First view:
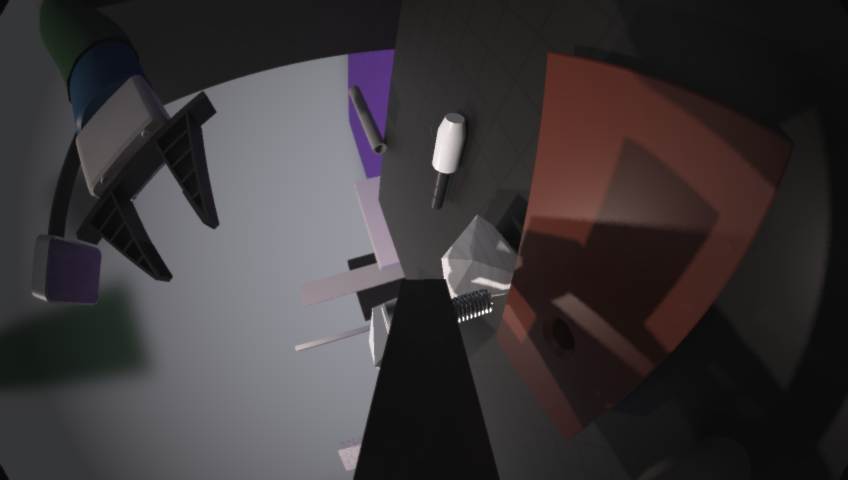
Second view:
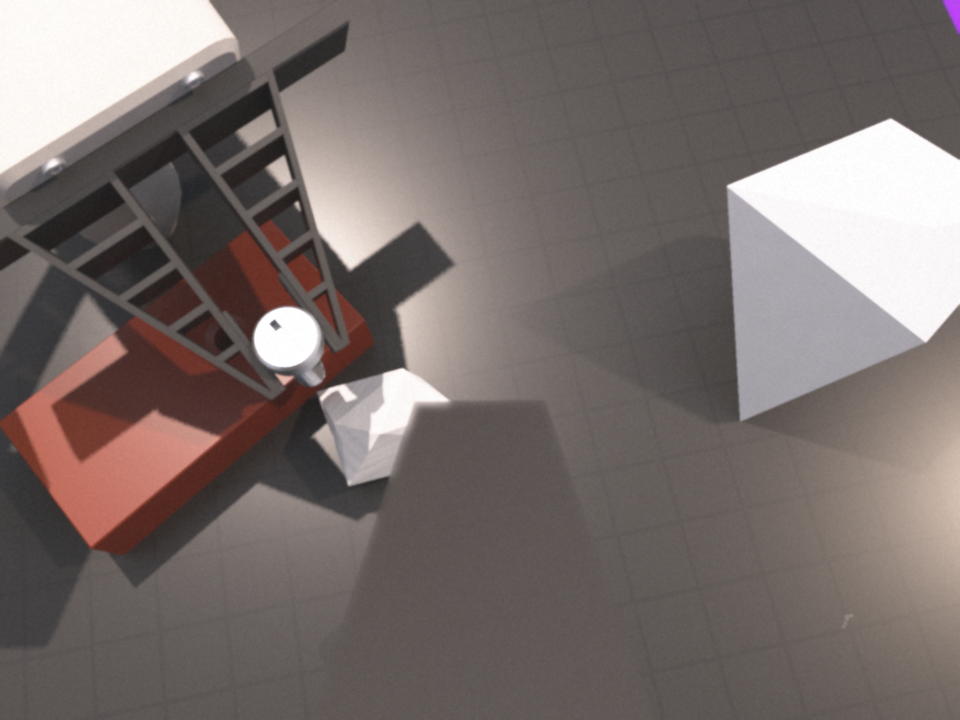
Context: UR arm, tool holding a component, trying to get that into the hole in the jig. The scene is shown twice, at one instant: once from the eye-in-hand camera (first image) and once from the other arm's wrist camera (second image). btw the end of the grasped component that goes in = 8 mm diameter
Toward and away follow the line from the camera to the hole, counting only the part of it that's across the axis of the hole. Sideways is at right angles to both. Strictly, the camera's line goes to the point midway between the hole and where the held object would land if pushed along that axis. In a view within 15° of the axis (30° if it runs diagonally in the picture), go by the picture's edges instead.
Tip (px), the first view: (487, 299)
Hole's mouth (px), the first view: (558, 337)
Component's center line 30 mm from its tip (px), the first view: (392, 328)
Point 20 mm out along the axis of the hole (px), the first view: (489, 373)
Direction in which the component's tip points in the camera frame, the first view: [0.95, -0.22, 0.24]
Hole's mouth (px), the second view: (227, 335)
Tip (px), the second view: (310, 373)
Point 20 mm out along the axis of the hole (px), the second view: (202, 307)
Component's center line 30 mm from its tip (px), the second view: (287, 338)
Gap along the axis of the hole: 4 mm
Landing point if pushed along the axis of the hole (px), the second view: (313, 377)
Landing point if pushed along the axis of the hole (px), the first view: (499, 295)
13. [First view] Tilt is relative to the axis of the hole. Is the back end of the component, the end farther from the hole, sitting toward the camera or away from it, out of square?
Away from it
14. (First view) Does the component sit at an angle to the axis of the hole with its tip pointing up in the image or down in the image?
Down
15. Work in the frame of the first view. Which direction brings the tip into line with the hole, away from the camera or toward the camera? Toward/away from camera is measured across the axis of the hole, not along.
Toward
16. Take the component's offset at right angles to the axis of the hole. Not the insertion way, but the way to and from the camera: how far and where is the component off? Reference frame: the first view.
20 mm too far from the camera
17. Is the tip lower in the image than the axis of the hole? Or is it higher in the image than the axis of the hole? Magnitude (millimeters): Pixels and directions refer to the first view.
Higher, 18 mm
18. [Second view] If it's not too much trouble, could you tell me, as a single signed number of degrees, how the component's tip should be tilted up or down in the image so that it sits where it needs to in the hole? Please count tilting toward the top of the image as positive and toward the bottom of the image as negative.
-3°
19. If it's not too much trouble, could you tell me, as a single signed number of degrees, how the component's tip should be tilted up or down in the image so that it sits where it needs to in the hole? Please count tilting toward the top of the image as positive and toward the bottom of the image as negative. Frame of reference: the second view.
-3°
